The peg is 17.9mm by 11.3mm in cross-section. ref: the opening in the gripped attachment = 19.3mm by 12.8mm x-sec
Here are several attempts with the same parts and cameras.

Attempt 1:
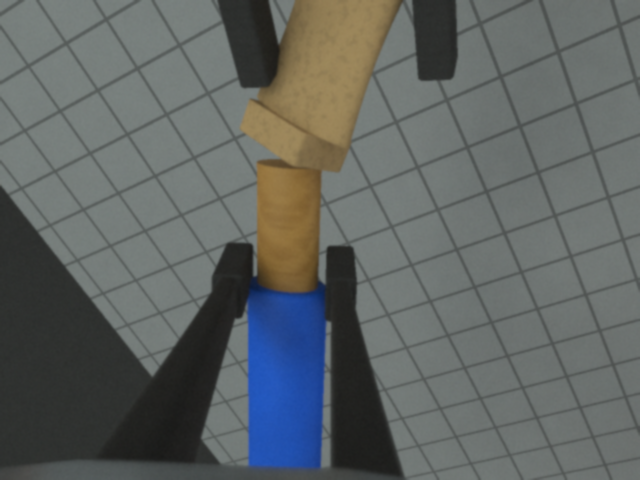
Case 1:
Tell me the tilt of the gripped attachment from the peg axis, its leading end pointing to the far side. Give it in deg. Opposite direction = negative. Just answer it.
2
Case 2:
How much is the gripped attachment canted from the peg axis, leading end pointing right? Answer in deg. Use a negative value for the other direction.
-19
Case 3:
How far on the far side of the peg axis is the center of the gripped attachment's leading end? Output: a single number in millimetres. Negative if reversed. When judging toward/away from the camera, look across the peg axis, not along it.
-5.8

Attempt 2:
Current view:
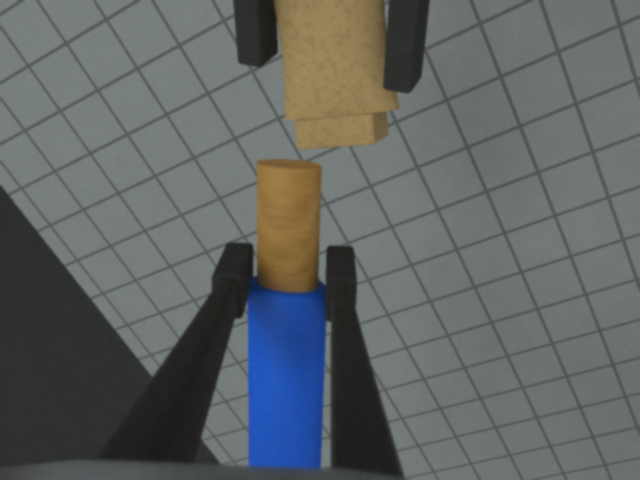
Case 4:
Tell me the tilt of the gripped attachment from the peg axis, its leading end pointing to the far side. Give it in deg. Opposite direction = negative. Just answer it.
-3
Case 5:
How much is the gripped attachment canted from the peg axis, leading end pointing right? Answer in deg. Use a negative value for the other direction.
9
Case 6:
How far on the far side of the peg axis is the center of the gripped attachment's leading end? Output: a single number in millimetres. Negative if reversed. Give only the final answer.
20.9

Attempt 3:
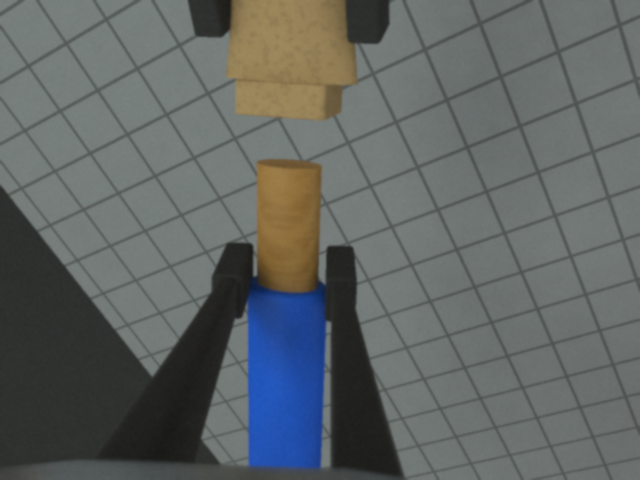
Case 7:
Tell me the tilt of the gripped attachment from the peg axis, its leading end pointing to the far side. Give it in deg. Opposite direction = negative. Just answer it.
0
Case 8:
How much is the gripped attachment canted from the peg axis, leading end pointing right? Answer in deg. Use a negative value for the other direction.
0
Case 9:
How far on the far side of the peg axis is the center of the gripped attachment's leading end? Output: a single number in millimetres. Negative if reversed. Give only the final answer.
0.0

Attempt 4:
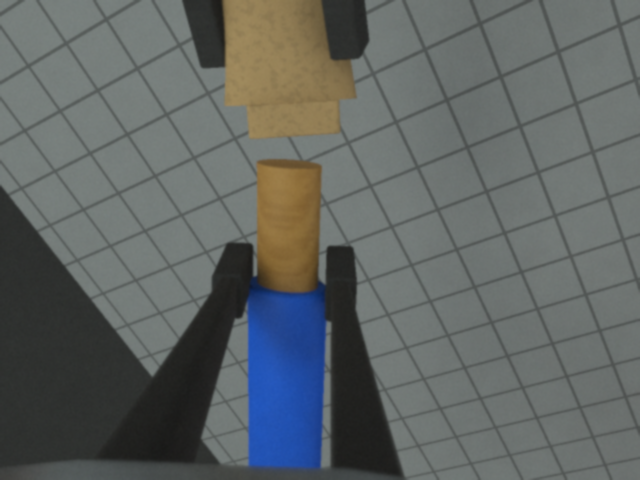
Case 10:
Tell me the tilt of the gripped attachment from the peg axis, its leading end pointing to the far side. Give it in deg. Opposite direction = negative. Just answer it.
-5
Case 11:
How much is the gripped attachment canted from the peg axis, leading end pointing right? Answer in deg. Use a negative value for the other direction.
5
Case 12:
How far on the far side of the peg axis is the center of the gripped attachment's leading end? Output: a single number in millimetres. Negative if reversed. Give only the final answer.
4.7

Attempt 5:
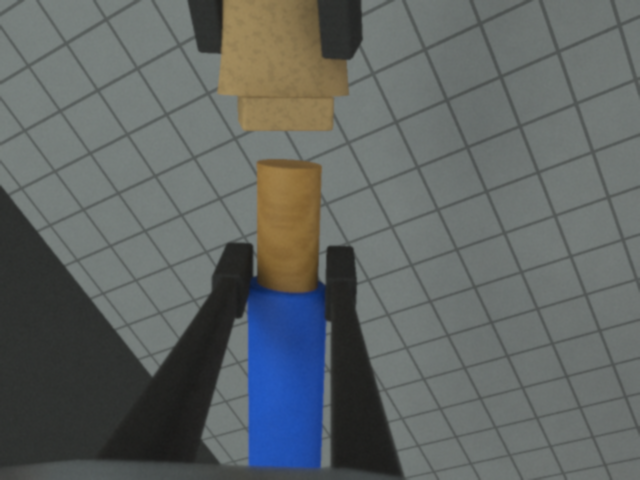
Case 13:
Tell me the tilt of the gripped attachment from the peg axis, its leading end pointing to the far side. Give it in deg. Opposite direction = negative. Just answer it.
0
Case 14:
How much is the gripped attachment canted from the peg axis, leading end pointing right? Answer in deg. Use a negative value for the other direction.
0
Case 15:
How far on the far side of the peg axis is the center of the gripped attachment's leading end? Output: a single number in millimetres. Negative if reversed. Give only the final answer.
6.0
